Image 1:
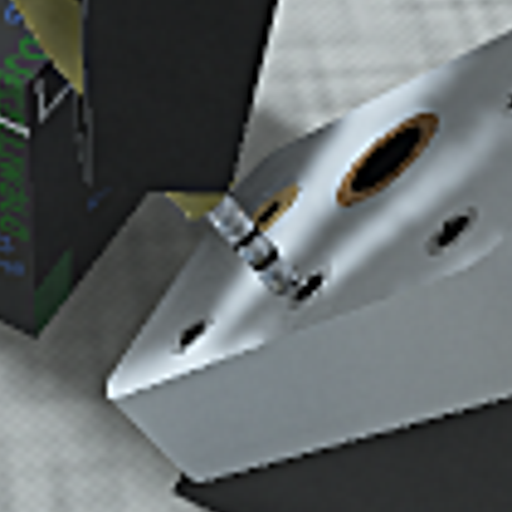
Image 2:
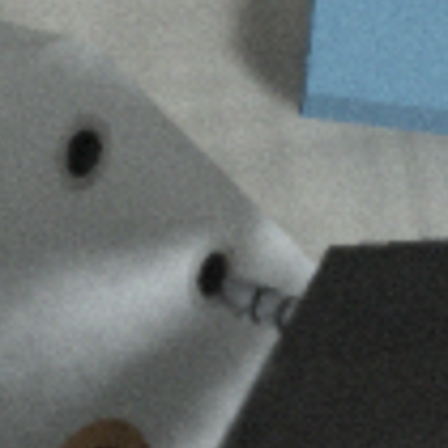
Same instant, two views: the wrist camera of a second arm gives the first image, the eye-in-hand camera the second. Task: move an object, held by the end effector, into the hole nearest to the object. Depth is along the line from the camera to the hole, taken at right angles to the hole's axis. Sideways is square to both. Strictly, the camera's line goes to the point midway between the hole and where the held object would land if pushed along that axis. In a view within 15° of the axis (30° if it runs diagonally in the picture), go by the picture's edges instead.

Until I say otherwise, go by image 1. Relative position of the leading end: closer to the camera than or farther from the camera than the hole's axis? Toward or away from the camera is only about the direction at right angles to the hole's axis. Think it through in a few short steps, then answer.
Image 1: leading end at (289, 287), hole at (309, 287)
Image 2: leading end at (232, 292), hole at (212, 274)
Let g be the gap along the axis, d the offset away from image 1's camera, and s the offset to the right in image 1
s ≈ -1.7 mm
In image 1 it looks 1.6 mm out along the axis: 0.94 g + 0.34 d = 1.6
In image 2 it looks 0.9 mm across the axis (down is positive): 0.81 d + 0.58 s = 0.9
Solving: g = 0.9 mm, d = 2.3 mm
=> Farther
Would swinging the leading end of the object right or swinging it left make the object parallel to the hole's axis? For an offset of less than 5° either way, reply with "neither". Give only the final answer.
neither
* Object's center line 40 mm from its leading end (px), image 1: (60, 23)
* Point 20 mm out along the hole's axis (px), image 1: (191, 162)
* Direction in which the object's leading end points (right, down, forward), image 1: [0.65, 0.72, 0.26]
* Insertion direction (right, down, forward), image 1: [0.68, 0.69, 0.25]
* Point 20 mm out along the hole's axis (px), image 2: (371, 333)
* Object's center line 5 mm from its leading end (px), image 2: (268, 307)
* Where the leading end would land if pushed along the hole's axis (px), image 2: (226, 290)
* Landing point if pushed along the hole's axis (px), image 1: (294, 293)
